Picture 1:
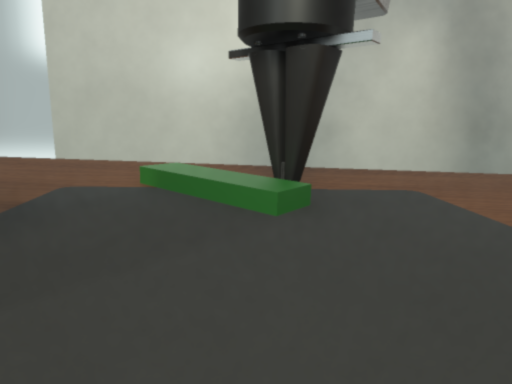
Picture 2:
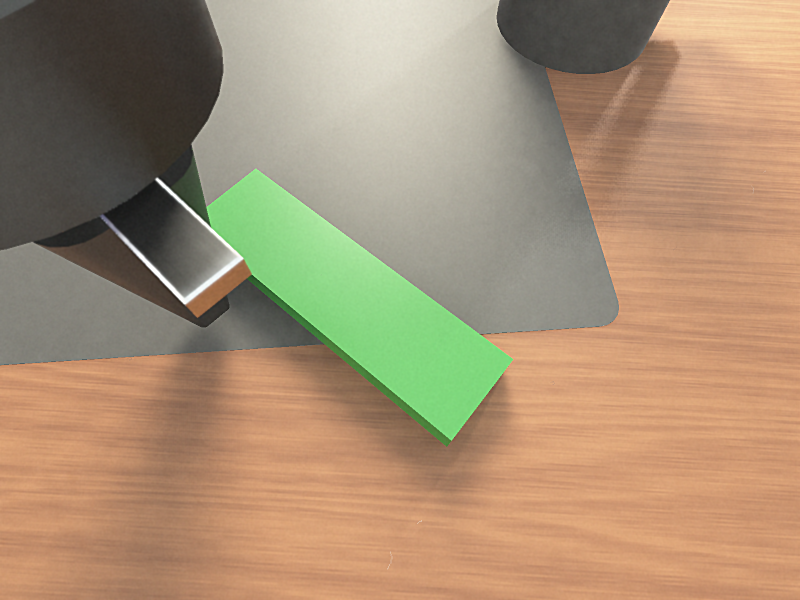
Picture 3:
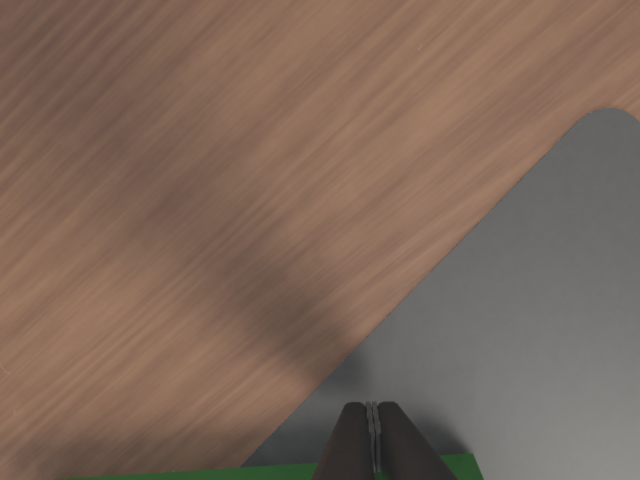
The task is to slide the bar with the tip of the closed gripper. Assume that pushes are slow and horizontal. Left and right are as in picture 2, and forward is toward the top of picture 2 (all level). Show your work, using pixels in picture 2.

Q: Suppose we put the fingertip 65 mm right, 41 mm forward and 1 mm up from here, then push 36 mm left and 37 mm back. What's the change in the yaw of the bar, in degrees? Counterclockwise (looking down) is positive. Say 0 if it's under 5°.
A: Center of mass: (341, 293)
Path: (385, 215) to (286, 297)
Looking along the push, its line passes 13 mm right of the center of mass.
Pushing on the right turns it counterclockwise.
Answer: 30
